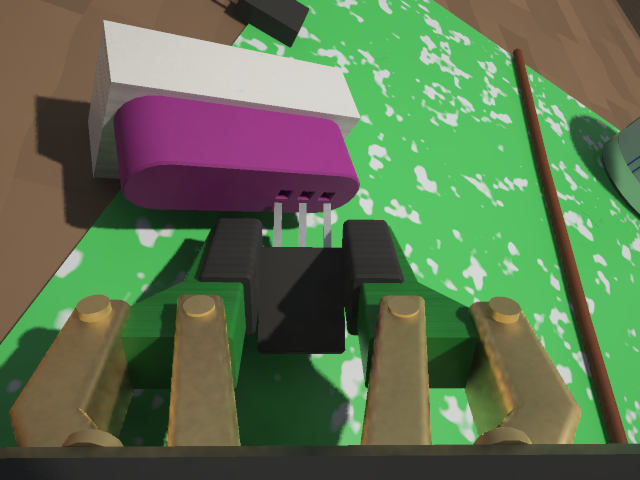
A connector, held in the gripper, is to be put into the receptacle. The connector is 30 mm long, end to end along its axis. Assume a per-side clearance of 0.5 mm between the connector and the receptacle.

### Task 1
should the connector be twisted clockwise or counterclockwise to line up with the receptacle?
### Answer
clockwise
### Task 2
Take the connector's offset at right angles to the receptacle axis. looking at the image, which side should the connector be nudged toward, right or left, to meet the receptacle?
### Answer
right
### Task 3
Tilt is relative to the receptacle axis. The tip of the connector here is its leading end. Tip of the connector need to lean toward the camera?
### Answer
No
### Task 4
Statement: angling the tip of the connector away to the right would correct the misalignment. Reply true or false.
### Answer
false
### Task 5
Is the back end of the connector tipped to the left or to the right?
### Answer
left
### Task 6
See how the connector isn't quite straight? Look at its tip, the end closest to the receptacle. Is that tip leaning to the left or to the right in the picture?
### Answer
Right
